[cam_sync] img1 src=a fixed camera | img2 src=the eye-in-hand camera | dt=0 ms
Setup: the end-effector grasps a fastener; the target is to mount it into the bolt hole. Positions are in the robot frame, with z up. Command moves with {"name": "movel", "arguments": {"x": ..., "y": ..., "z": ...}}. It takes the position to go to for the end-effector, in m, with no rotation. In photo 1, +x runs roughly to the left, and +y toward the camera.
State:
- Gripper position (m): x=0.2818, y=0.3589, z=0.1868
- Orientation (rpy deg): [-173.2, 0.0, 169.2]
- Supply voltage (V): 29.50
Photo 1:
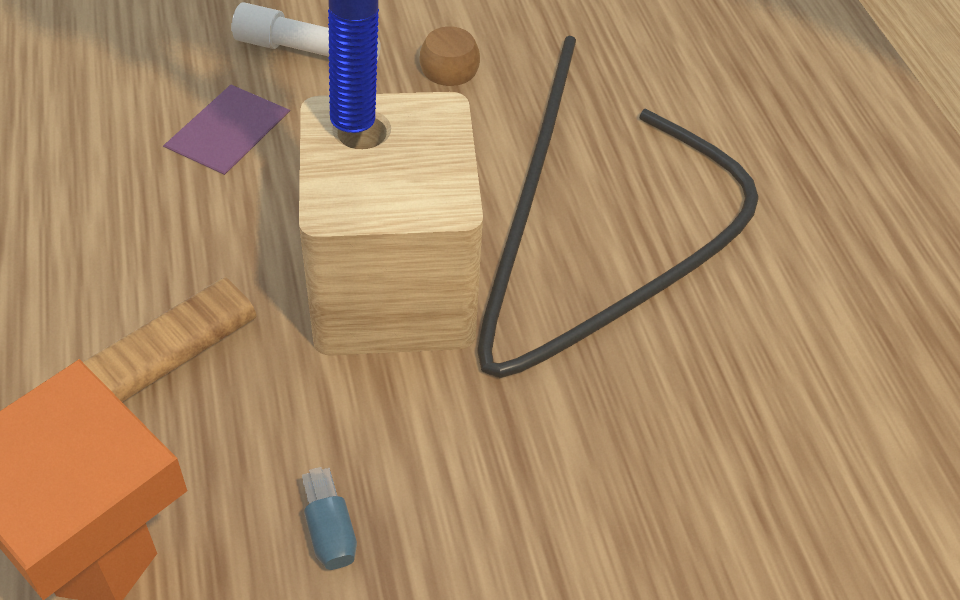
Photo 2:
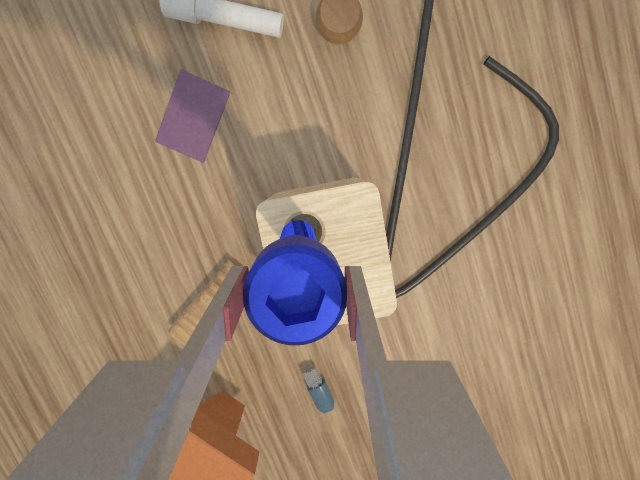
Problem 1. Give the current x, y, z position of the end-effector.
x=0.2818, y=0.3589, z=0.1868
